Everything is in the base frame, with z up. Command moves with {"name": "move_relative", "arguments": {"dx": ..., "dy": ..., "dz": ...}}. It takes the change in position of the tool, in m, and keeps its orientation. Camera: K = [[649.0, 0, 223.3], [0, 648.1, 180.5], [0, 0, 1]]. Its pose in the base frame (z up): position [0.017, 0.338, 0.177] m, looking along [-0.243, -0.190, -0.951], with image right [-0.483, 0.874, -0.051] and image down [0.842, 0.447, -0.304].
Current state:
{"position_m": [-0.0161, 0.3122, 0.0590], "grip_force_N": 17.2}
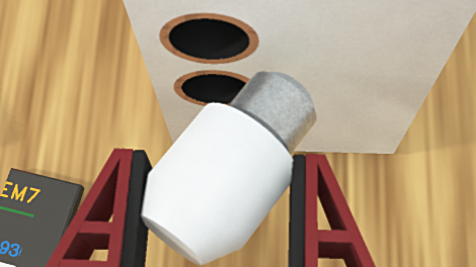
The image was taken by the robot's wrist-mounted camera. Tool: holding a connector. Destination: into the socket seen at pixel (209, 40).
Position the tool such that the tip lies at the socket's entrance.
{"name": "move_relative", "arguments": {"dx": 0.0000, "dy": -0.0182, "dz": 0.0055}}
